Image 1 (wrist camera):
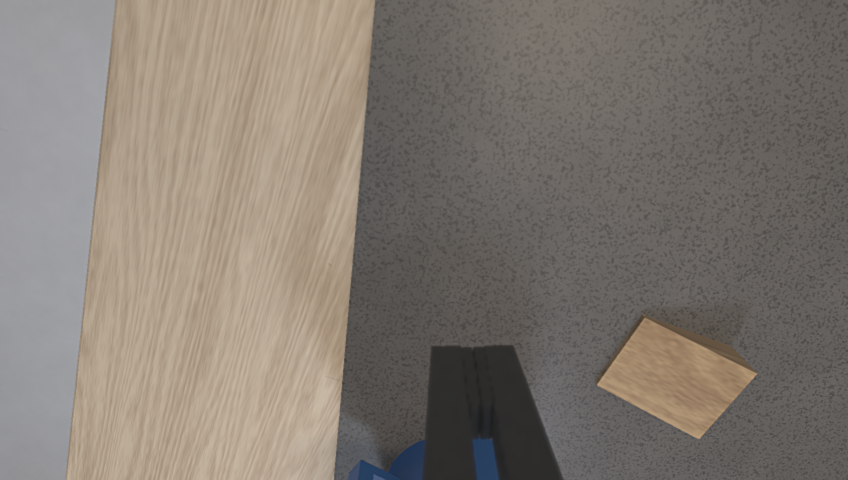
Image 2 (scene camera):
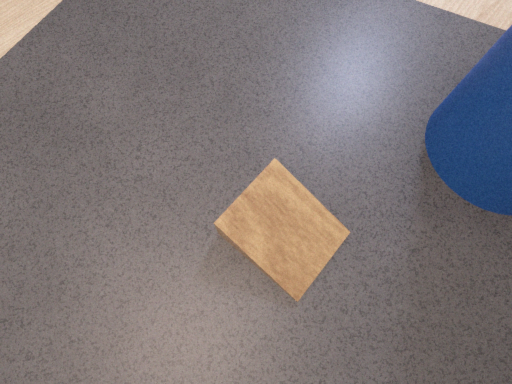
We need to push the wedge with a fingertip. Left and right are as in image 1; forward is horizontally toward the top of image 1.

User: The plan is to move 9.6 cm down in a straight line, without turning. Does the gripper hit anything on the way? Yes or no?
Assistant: No
